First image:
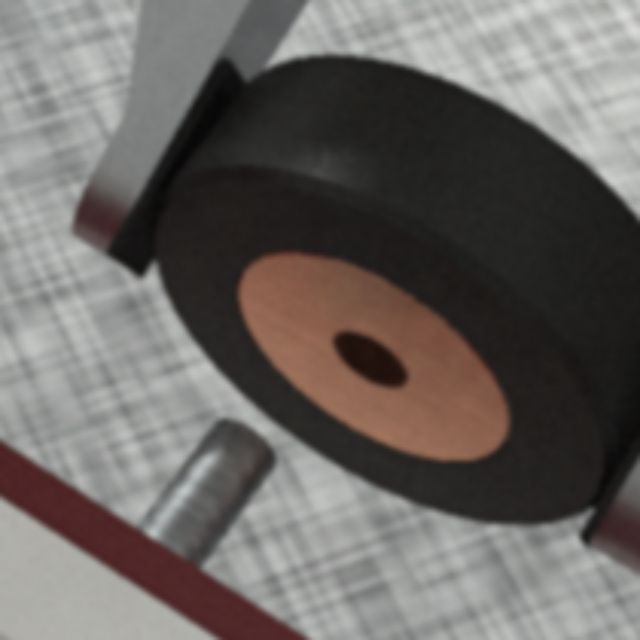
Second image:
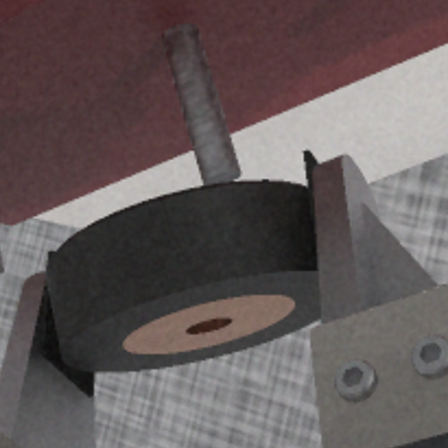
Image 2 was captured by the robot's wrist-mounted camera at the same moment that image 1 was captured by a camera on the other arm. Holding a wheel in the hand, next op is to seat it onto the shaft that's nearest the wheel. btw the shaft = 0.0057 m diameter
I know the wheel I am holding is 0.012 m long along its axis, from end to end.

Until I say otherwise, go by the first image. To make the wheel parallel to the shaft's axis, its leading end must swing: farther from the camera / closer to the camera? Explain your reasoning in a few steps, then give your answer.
Leading end at (370, 359)
10 mm back along its center line: (435, 263)
If it were straight, that would be at (435, 269)
The difference has a component of 5.2 px closer to the camera
At about 7.37 px/mm, that's 5.2 / 7.37 = 0.7 mm
Its back end leans asin(0.7 / 10) = 4° that way, so its leading end points farther from the camera
Answer: closer

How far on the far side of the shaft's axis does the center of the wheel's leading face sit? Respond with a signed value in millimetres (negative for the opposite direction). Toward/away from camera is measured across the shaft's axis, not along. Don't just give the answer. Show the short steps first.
The first image: leading end at (370, 359), shaft at (244, 444)
The second image: leading end at (186, 239), shaft at (222, 179)
Let g be the gap along the axis, d the offset away from the first image's camera, and s the offset to the right in the first image
s ≈ 3.8 mm
In the first image it looks 10.7 mm out along the axis: 0.88 g - 0.48 d + 0.01 s = 10.7
In the second image it looks 6.5 mm out along the axis: 0.96 g + 0.24 d + 0.14 s = 6.5
Solving: g = 8.1 mm, d = -7.4 mm
Answer: -7.4

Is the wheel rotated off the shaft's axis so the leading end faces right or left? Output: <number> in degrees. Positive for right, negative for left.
2
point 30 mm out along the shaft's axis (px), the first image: (437, 183)
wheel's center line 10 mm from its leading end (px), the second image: (204, 309)
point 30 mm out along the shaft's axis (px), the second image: (284, 389)
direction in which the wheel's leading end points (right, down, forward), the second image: [-0.21, -0.87, 0.45]
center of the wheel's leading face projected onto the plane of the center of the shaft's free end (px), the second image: (171, 184)
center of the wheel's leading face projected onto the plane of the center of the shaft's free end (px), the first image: (315, 436)

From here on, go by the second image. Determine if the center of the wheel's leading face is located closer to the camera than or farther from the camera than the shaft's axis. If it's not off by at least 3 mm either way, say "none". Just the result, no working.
closer

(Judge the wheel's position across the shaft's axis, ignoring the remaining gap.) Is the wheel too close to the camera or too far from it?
Too close
